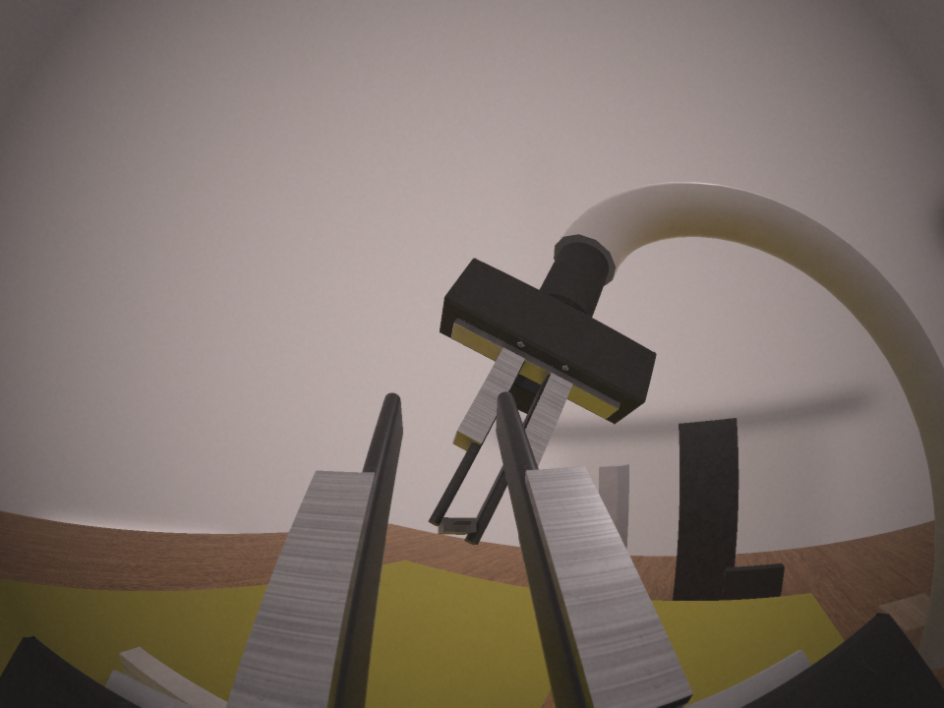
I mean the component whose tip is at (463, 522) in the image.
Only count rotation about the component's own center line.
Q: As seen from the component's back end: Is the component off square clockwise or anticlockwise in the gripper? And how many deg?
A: 27° clockwise
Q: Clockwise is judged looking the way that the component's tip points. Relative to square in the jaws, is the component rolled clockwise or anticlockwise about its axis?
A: Clockwise
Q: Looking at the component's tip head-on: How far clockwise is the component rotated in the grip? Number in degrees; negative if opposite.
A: -27
